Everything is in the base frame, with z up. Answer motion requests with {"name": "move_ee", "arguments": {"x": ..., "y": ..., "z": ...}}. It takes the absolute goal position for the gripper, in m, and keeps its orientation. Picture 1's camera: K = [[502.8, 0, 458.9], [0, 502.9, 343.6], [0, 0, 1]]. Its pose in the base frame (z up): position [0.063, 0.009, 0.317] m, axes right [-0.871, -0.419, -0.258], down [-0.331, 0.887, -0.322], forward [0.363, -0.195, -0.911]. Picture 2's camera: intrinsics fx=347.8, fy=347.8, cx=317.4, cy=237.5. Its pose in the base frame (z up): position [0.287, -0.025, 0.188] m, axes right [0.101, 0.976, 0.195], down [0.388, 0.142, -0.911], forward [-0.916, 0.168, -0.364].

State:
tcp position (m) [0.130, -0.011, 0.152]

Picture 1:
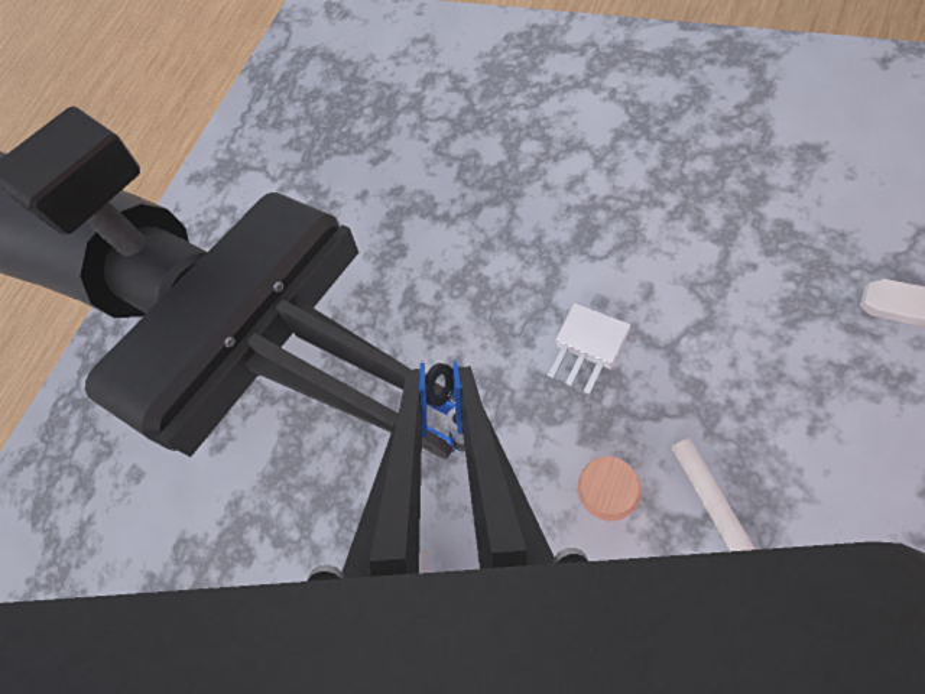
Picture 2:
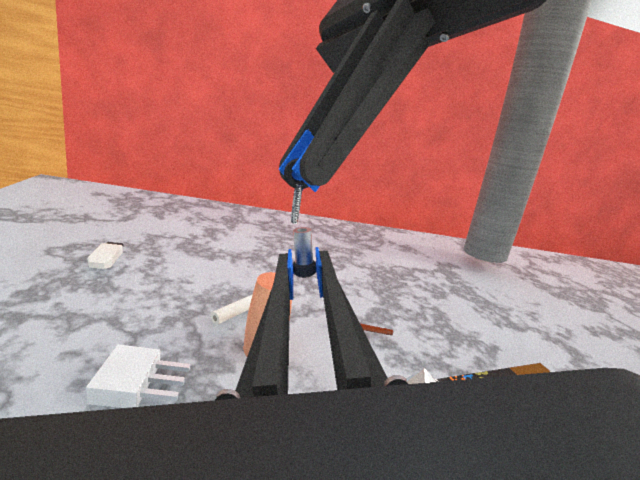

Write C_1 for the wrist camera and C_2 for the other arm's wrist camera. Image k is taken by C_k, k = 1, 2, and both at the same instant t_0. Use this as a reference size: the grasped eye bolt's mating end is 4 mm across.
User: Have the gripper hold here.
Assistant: {"name": "move_ee", "arguments": {"x": 0.130, "y": -0.011, "z": 0.152}}
